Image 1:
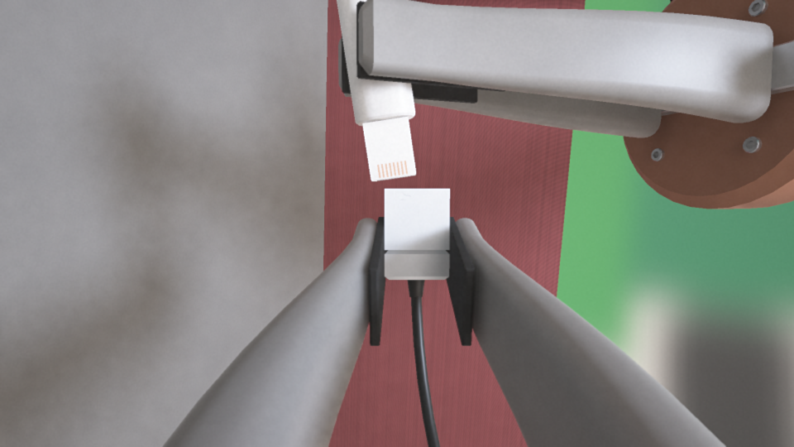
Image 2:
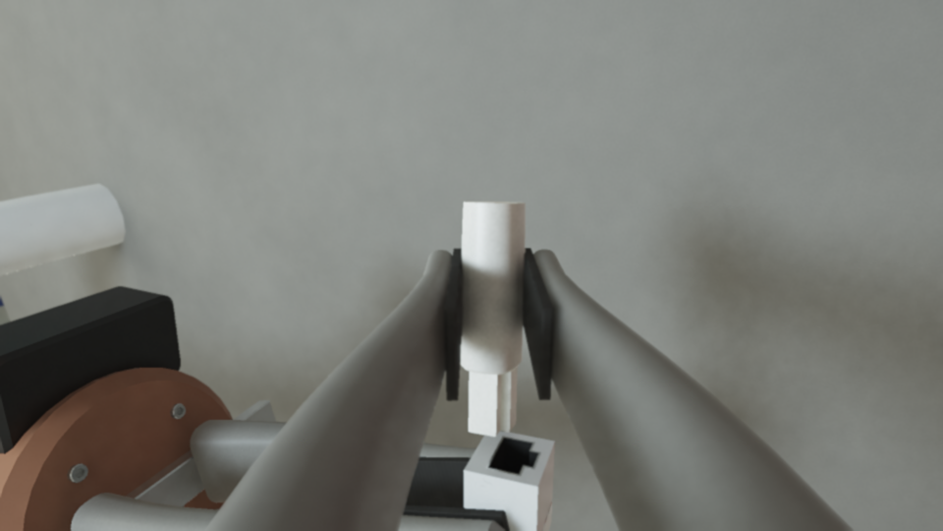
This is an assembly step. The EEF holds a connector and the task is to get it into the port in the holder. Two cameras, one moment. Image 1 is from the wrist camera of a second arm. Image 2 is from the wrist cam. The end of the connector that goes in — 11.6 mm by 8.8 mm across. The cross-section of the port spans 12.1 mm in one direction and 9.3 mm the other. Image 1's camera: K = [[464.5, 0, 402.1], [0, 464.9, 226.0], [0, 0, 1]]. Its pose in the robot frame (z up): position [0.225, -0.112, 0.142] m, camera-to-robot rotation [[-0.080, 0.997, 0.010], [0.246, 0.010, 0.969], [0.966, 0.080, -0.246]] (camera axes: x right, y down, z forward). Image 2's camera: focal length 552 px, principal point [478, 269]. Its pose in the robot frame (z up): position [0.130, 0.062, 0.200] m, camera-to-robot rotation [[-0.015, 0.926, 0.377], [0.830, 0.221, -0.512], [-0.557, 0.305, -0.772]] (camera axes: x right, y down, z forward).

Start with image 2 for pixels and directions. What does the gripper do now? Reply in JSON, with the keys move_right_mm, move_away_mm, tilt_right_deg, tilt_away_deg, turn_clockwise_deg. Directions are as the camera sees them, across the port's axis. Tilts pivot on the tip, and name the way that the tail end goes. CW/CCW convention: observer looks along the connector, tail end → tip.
{"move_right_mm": 4.8, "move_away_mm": -7.7, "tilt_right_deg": -1, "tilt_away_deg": -9, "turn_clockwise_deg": -2}
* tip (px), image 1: [394, 178]
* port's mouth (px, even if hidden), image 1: [416, 189]
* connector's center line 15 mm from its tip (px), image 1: [385, 120]
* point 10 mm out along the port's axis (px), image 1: [416, 153]
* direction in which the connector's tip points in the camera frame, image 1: [0.15, 0.99, 0.09]
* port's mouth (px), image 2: [511, 455]
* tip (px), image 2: [490, 424]
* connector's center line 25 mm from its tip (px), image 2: [492, 322]
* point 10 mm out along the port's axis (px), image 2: [511, 416]
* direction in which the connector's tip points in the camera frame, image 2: [-0.01, 0.99, 0.15]
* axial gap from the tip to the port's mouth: 2.8 mm
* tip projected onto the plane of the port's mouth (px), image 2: [490, 435]
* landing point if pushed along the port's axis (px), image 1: [394, 188]
